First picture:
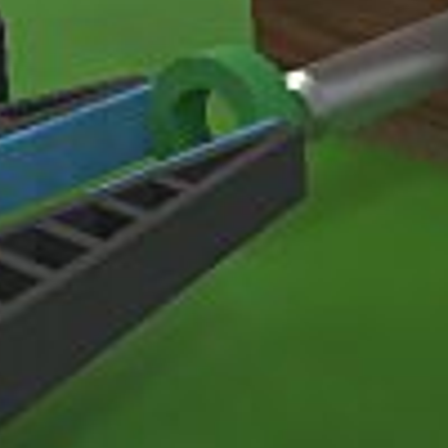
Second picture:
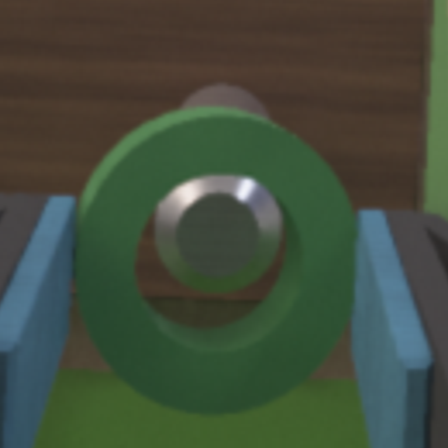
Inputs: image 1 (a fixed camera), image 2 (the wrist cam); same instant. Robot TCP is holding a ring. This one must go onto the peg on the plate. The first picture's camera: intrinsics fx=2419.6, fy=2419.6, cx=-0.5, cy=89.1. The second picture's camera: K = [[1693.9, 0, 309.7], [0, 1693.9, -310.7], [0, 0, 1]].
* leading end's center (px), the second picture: [207, 245]
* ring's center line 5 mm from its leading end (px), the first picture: [220, 125]
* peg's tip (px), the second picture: [217, 234]
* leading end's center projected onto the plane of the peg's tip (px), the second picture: [209, 213]
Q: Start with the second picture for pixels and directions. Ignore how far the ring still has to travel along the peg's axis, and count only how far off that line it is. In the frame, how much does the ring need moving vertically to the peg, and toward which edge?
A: 1.8 mm, toward the bottom edge
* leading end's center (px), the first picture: [240, 118]
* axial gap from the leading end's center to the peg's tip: 10.6 mm
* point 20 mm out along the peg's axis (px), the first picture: [200, 148]
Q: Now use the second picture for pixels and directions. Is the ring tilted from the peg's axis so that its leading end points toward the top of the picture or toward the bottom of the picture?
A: down
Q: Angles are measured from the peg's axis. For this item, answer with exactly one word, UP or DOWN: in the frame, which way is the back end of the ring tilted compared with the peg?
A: UP
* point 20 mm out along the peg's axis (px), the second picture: [214, 301]
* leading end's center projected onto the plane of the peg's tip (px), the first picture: [289, 99]
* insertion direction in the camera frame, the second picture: [-0.04, 0.06, 1.00]
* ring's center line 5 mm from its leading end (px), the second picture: [214, 255]
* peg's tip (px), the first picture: [294, 111]
